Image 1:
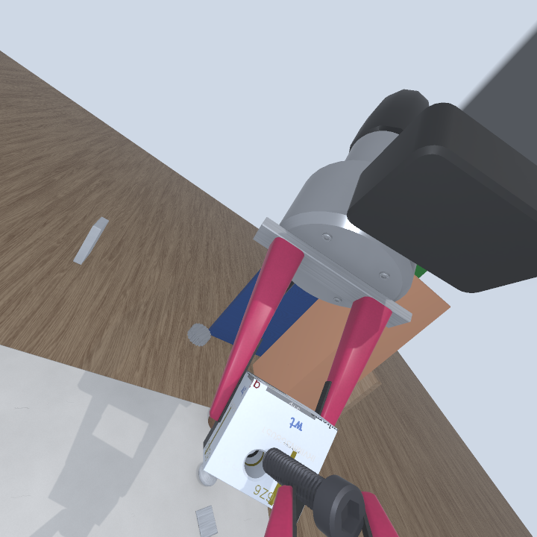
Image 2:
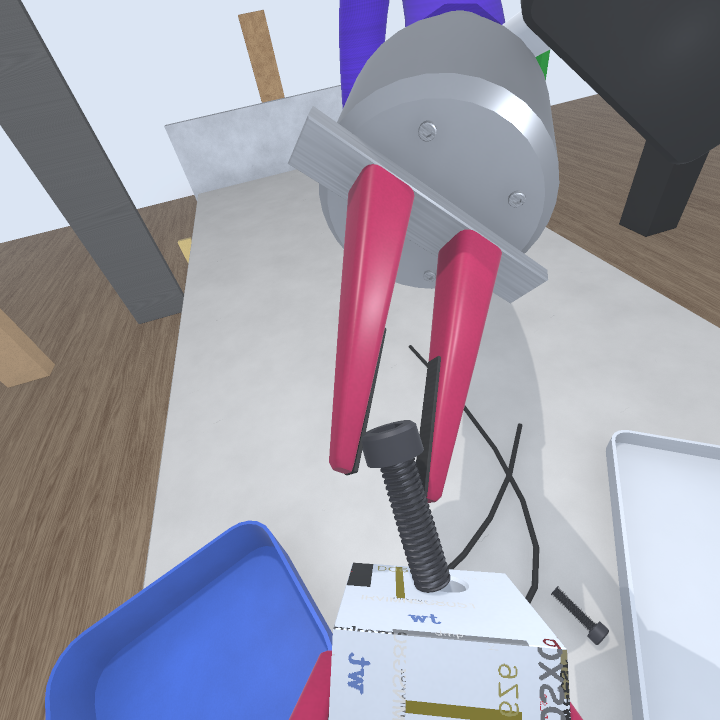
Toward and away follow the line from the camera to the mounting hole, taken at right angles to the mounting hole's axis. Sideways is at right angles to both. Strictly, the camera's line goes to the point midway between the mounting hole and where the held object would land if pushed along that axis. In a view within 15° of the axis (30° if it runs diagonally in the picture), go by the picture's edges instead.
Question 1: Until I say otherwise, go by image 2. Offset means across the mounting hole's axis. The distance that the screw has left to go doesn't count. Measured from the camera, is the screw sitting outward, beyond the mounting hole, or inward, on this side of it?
Inward
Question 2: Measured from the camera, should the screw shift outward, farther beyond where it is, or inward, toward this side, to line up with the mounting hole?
Outward
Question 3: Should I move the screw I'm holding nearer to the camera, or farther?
I should move it farther.
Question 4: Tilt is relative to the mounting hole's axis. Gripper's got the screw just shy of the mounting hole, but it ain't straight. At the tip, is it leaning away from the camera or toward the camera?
Away
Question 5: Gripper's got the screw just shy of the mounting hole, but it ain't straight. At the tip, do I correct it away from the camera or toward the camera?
Toward
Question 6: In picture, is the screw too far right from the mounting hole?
No
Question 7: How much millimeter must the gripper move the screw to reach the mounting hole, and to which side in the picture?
2.7 mm to the right
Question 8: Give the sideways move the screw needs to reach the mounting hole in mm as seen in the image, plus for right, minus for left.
+2.7 mm
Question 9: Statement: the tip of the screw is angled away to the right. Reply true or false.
true
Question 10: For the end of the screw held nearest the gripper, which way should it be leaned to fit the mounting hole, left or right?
right
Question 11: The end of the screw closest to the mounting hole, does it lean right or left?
It leans right.
